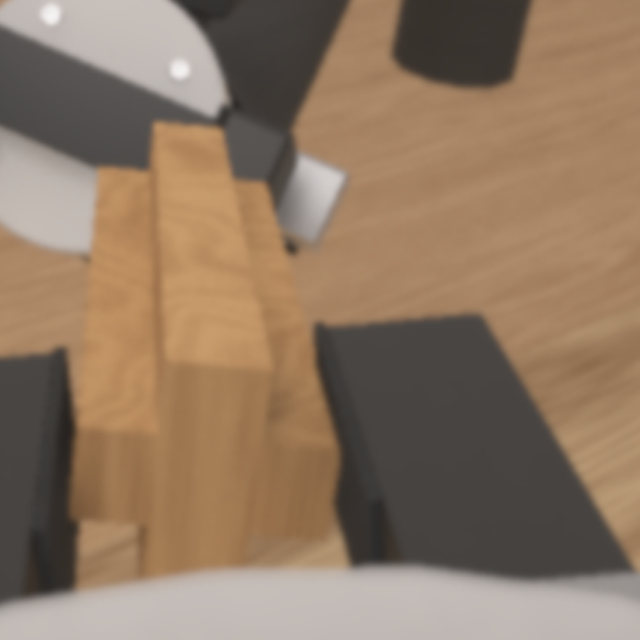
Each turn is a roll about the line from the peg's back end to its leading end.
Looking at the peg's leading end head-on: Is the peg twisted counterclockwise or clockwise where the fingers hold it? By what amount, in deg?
11 deg counterclockwise
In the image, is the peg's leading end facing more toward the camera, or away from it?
Away
